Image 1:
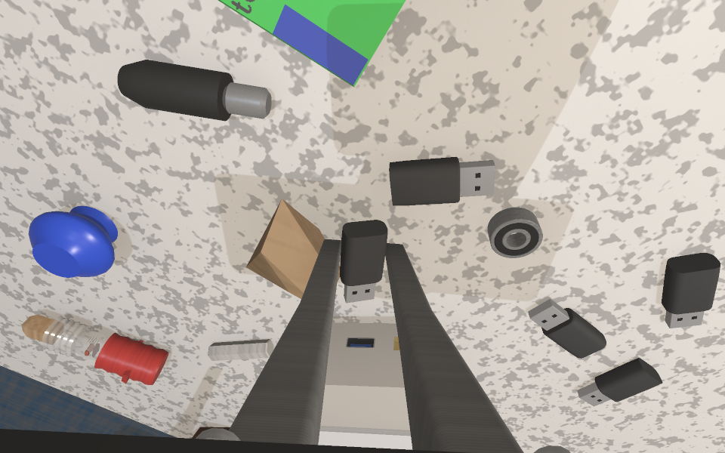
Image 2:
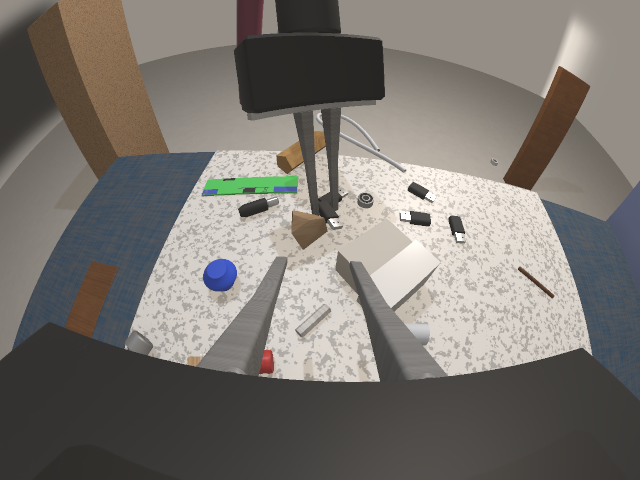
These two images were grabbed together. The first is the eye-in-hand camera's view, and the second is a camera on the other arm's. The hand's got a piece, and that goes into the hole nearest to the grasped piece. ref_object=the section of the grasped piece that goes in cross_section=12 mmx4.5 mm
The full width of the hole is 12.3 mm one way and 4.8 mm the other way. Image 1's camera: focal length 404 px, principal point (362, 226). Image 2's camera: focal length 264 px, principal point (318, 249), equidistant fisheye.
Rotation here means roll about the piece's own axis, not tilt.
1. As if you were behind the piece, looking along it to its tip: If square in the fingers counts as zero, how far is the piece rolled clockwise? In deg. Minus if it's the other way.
-15
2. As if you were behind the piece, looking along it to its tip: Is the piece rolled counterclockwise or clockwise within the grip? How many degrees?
15° counterclockwise
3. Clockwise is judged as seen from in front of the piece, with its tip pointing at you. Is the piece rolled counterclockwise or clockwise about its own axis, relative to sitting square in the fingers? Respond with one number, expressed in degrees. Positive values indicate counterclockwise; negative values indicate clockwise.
-15
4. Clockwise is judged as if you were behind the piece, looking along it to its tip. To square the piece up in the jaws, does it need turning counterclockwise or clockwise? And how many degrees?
15° clockwise
